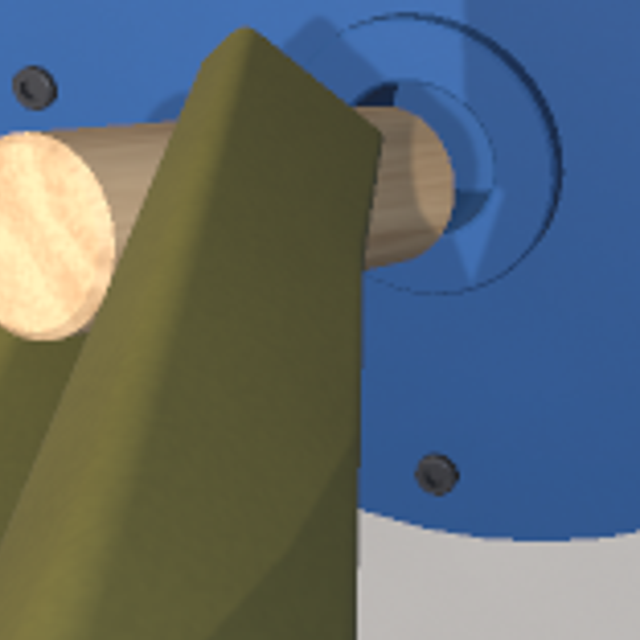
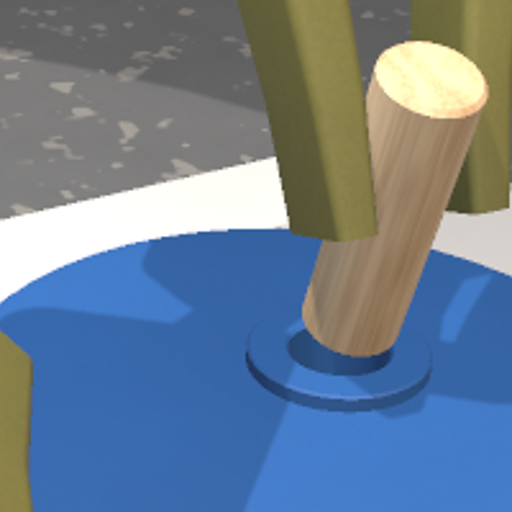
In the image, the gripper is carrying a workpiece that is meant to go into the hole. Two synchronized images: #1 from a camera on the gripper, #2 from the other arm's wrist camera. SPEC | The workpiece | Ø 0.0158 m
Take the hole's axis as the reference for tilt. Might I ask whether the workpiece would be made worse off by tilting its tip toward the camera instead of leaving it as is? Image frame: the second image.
No
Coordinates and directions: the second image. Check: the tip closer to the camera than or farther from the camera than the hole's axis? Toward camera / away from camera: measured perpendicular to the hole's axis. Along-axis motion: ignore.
farther
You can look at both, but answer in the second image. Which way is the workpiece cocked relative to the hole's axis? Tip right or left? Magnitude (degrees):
9° left
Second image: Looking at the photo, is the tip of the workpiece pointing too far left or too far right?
It's pointing too far left.
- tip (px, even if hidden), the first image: (391, 184)
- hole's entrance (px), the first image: (415, 161)
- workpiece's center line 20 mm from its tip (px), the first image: (263, 203)
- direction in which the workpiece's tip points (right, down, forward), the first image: [0.40, -0.10, 0.91]
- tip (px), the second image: (349, 323)
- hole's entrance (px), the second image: (339, 347)
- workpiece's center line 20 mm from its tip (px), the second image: (381, 229)
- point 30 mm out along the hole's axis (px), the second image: (356, 171)
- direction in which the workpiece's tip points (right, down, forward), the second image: [-0.18, 0.59, 0.79]
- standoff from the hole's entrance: 4.0 mm
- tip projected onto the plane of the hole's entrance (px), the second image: (347, 345)
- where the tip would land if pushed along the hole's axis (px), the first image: (406, 171)
